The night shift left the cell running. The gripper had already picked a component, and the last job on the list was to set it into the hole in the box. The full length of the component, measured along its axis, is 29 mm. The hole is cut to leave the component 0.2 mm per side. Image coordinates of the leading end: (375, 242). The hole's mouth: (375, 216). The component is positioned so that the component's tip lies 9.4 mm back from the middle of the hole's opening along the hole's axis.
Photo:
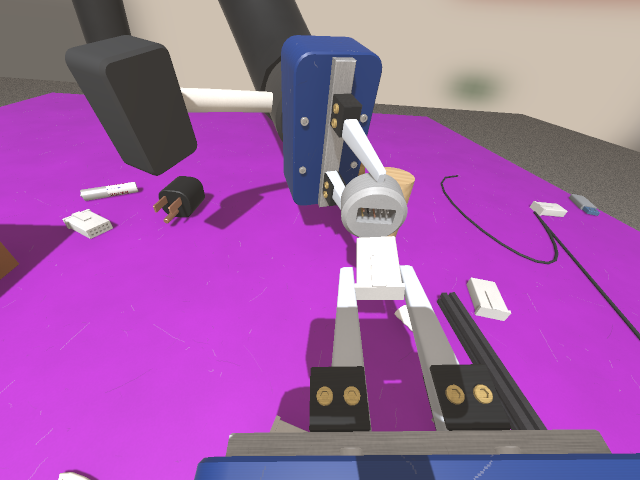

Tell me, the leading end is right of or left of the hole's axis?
Left

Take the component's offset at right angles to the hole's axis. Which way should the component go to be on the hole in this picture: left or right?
right

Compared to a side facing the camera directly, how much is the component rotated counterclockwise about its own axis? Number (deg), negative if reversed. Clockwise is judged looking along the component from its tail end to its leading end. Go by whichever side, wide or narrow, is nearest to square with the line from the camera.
-2

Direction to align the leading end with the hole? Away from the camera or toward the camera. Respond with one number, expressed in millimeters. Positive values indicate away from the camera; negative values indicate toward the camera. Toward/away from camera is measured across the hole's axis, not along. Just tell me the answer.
-8.8

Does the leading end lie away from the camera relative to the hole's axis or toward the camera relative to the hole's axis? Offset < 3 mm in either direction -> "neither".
Away

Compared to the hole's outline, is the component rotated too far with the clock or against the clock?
against

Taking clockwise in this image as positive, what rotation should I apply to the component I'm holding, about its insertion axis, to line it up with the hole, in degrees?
+12°

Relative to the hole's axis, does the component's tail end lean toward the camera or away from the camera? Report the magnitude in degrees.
1° away

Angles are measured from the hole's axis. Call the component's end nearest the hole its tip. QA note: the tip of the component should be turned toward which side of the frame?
Left

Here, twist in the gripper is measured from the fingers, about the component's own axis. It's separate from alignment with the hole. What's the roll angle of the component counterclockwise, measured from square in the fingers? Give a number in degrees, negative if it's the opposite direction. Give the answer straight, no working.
7

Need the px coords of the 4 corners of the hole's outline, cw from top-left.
(358, 207), (396, 210), (392, 224), (355, 222)

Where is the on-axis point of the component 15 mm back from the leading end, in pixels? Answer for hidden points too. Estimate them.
(377, 266)

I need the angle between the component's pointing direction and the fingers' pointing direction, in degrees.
7

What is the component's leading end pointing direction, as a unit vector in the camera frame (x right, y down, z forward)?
[0.10, -0.70, 0.71]

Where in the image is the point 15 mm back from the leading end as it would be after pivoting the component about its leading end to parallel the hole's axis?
(379, 266)

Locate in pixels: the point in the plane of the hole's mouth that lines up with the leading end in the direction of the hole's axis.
(373, 230)

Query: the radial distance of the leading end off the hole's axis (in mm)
9.1
